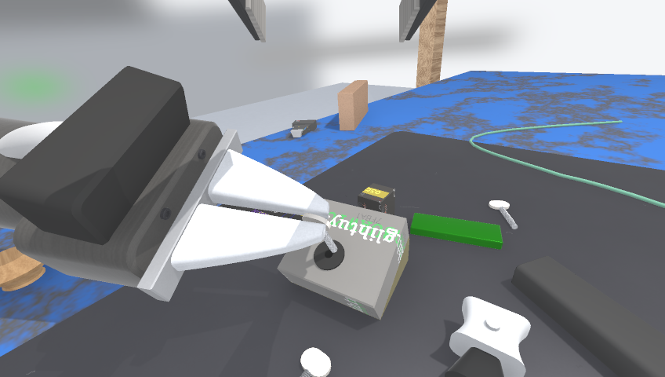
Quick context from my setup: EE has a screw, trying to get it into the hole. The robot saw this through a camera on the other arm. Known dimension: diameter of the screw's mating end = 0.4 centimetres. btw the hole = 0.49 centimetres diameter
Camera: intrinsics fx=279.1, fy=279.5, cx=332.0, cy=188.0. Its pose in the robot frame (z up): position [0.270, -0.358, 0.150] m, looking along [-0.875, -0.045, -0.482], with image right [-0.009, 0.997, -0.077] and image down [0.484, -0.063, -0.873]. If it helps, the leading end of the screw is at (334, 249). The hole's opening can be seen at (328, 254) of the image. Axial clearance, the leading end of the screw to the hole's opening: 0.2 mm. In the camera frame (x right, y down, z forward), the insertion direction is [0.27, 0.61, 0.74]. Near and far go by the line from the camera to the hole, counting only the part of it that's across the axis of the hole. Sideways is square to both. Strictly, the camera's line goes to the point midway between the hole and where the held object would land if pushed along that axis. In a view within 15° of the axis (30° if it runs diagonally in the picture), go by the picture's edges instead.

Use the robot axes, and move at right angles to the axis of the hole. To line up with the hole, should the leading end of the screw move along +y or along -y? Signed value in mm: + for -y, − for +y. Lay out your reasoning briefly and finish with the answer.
Move right ≈ -3.9 mm, along [-0.37, 0.87, 0.33]
Move to the far side ≈ -0.3 mm, along [-0.86, -0.45, 0.24]
y: -3.9 × 0.87 + -0.3 × -0.45 = -3.3 mm
So: 3.3
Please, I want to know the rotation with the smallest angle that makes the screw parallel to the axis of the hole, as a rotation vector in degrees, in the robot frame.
[-1, 0, 0]
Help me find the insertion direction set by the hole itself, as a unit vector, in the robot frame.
[-0.36, 0.20, -0.91]
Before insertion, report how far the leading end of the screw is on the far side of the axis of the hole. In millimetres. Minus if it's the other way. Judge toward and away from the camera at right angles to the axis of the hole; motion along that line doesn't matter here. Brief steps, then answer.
Tip at (334, 249), hole at (328, 254)
Gap along the axis ≈ 0.2 mm
Pushed straight in, it lands at (334, 249)
Its miss has a component of 0.5 px to the far side
Scale that way ≈ 1.56 px/mm
Offset = 0.5 / 1.56 = 0.3 mm
So: 0.3
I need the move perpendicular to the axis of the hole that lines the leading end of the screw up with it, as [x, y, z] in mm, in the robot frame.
[1.7, -3.3, -1.4]
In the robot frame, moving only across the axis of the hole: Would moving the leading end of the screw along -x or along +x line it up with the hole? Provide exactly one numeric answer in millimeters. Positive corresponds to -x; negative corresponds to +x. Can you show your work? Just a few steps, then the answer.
Move right ≈ -3.9 mm, along [-0.37, 0.87, 0.33]
Move to the far side ≈ -0.3 mm, along [-0.86, -0.45, 0.24]
x: -3.9 × -0.37 + -0.3 × -0.86 = 1.7 mm
So: -1.7
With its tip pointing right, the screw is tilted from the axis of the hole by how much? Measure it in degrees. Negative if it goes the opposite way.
1
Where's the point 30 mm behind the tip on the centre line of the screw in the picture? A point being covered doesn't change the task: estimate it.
(316, 221)
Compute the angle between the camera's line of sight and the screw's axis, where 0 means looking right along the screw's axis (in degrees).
31°
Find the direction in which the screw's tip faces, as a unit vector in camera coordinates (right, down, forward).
[0.29, 0.61, 0.74]
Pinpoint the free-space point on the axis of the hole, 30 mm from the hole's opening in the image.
(310, 226)
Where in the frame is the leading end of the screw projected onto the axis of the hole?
(328, 253)
